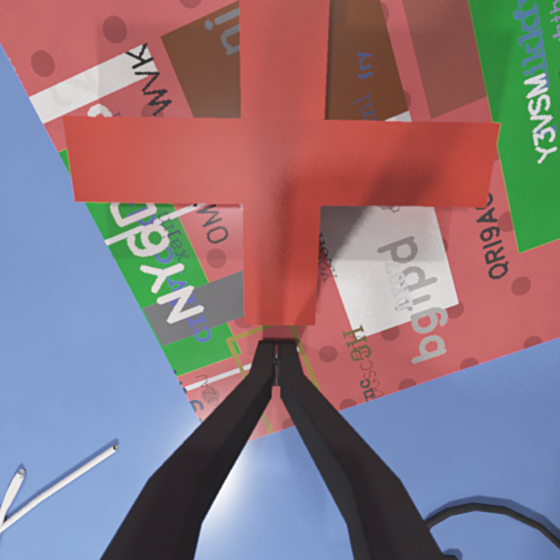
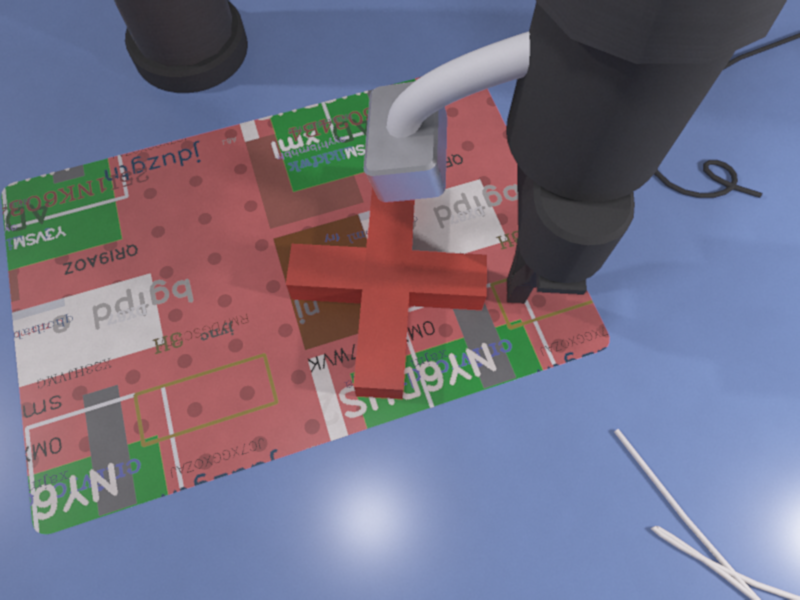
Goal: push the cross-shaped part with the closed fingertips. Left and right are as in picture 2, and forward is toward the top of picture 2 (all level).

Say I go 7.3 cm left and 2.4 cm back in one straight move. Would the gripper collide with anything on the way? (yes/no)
yes
